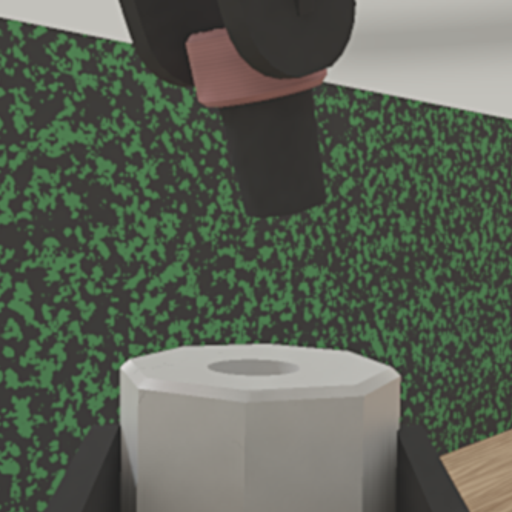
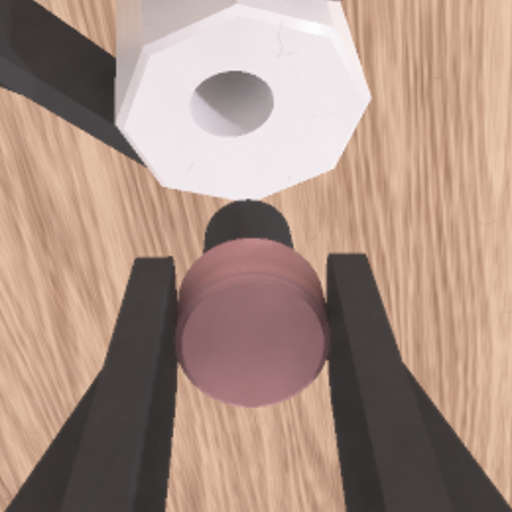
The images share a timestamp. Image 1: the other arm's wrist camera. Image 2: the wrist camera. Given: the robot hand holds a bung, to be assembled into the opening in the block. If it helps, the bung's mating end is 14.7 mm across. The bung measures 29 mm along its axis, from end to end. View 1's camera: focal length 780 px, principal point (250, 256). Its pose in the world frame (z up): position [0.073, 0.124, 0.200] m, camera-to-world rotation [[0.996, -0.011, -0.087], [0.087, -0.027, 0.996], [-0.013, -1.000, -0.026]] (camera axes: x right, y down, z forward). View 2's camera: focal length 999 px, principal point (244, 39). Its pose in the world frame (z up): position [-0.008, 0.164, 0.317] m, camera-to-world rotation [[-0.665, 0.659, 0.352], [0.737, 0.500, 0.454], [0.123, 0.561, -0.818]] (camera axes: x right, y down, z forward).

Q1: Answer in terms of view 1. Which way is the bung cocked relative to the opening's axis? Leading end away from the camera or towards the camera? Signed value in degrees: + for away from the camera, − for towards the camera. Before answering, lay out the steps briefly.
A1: If it were straight, the bung would be seen about 92° from end-on
It's seen about 77° from end-on
Its back end leans 92 - 77 = 15° towards the camera, so its leading end points away from the camera
Answer: 15
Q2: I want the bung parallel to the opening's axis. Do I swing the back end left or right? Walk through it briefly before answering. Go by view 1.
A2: Leading end at (285, 205)
20 mm back along its center line: (261, 82)
If it were straight, that would be at (287, 81)
The difference has a component of 25.8 px left
At about 6.28 px/mm, that's 25.8 / 6.28 = 4.1 mm
Its back end leans asin(4.1 / 20) = 12° that way, so its leading end points right
Answer: Right
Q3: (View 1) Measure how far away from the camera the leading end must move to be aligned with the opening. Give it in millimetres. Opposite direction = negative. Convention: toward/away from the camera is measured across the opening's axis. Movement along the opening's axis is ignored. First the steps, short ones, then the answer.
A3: View 1: leading end at (285, 205), opening at (253, 367)
View 2: leading end at (247, 238), opening at (231, 104)
Let g be the gap along the axis, d the offset away from view 1's camera, and s the offset to the right in view 1
s ≈ 4.7 mm
In view 1 it looks 26.3 mm out along the axis: 0.98 g + 0.17 d = 26.3
In view 2 it looks -0.5 mm across the axis (right is positive): 0.71 d - 0.7 s = -0.5
Solving: g = 26.2 mm, d = 3.9 mm
Answer: -3.9
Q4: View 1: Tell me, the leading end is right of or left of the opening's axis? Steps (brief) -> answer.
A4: Leading end at (285, 205), opening at (253, 367)
Gap along the axis ≈ 26.0 mm
Pushed straight in, it lands at (283, 363)
Its miss has a component of 29.1 px right
Scale that way ≈ 6.17 px/mm
Offset = 29.1 / 6.17 = 4.7 mm
Answer: Right
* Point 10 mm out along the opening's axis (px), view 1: (254, 304)
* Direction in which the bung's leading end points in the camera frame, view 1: [0.20, 0.94, 0.29]
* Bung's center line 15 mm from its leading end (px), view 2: (250, 288)
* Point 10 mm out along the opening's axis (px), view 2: (237, 142)
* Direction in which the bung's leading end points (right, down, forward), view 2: [-0.02, -0.29, 0.96]
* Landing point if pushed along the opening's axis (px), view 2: (233, 131)
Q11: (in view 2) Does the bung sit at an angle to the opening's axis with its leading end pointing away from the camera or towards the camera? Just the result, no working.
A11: Away
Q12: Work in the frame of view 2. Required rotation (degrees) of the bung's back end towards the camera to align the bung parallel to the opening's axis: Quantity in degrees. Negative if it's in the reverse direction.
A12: -19
